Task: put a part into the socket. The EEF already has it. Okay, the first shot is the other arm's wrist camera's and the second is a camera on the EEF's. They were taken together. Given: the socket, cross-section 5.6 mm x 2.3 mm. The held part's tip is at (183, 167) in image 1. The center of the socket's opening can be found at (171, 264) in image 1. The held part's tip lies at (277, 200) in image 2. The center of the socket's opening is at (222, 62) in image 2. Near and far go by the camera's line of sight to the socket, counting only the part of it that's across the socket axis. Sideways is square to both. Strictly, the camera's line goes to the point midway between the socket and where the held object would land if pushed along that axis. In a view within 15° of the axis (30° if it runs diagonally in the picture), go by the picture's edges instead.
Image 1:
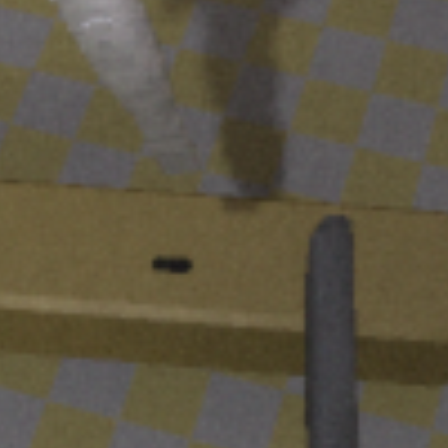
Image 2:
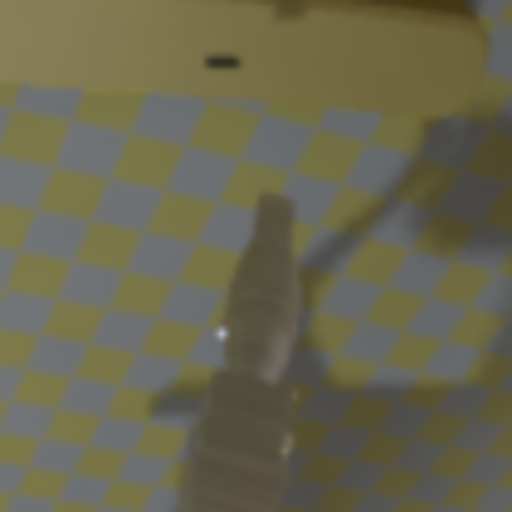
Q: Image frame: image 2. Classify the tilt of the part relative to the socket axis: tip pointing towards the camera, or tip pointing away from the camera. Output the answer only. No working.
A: Away
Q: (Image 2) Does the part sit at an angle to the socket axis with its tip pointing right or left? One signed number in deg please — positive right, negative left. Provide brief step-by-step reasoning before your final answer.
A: Tip at (277, 200)
50 mm back along its center line: (241, 443)
If it were straight, that would be at (359, 500)
The difference has a component of 98.9 px left
At about 9.05 px/mm, that's 98.9 / 9.05 = 10.9 mm
Its tail end leans asin(10.9 / 50) = 13° that way, so its tip points right
Answer: 13
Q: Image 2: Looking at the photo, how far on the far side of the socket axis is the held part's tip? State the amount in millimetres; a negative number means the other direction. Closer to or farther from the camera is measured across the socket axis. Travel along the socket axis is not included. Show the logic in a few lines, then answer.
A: Image 2: tip at (277, 200), socket at (222, 62)
Image 1: tip at (183, 167), socket at (171, 264)
Let g be the gap along the axis, d the offset away from image 2's camera, and s the offset to the right in image 2
s ≈ 1.4 mm
In image 2 it looks 20.1 mm out along the axis: 0.59 g + 0.8 d = 20.1
In image 1 it looks 11.6 mm out along the axis: 0.47 g - 0.84 d + 0.25 s = 11.6
Solving: g = 29.7 mm, d = 3.2 mm
Answer: 3.2
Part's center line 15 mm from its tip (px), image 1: (141, 85)
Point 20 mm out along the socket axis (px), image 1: (166, 189)
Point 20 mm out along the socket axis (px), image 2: (249, 143)
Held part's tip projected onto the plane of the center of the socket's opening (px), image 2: (236, 76)
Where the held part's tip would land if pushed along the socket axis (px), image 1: (189, 281)
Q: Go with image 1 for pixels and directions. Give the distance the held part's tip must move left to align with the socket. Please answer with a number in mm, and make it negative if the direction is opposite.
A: 2.3
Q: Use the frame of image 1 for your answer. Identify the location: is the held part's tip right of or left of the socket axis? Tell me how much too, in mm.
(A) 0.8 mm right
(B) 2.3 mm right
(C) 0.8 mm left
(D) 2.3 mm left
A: B
